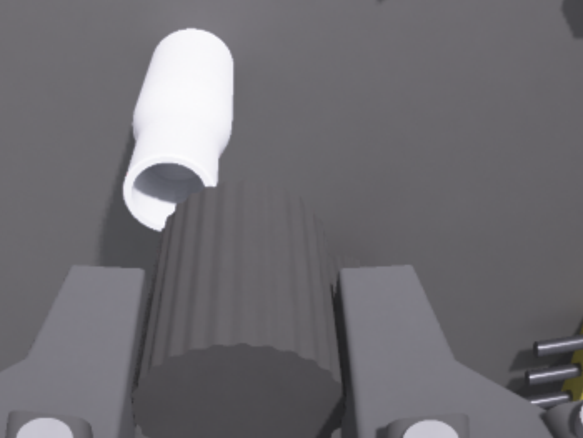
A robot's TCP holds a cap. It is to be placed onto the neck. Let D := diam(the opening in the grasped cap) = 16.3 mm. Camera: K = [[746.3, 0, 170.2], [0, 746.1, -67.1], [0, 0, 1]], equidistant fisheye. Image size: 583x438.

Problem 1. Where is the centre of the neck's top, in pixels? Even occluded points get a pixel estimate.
[169, 195]
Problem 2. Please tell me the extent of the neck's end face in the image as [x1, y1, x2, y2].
[123, 155, 215, 233]
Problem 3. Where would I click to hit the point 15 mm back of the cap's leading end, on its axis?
[240, 336]
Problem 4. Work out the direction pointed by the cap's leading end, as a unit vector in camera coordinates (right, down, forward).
[0.09, -0.26, 0.96]
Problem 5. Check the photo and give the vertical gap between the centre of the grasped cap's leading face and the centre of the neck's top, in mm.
29.4
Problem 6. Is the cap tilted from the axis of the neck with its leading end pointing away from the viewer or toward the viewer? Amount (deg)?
4.5° toward
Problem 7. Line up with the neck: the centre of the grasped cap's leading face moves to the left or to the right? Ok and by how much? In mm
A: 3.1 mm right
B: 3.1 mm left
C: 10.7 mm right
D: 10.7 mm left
D
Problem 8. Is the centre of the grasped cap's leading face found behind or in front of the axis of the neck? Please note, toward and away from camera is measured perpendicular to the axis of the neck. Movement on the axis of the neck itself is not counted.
in front
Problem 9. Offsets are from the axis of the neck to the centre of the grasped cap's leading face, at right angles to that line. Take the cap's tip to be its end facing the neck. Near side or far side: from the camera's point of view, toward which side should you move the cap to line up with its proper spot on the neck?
Far side
